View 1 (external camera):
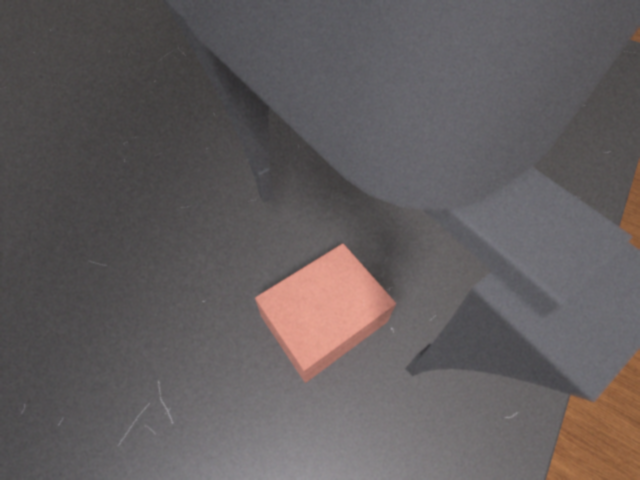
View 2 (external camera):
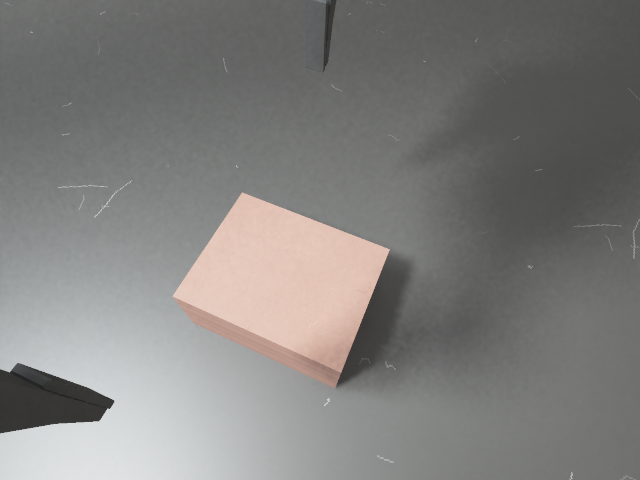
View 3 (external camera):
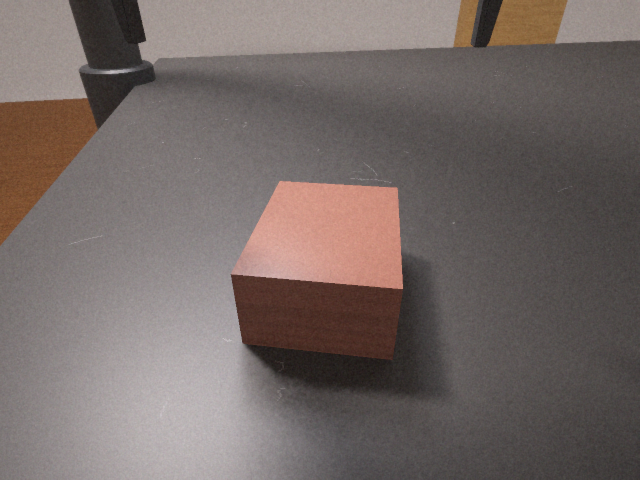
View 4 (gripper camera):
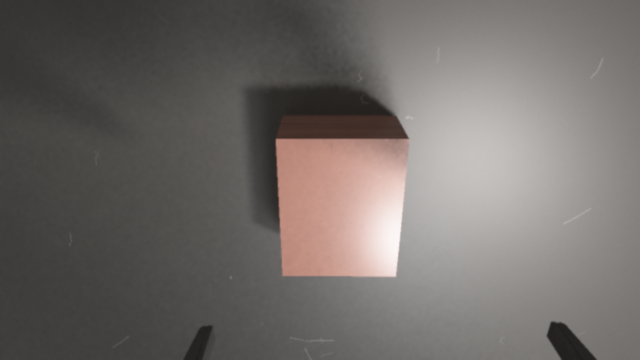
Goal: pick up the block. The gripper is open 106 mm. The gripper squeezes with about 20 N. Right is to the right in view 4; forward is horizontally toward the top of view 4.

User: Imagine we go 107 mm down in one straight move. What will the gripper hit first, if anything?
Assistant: The table
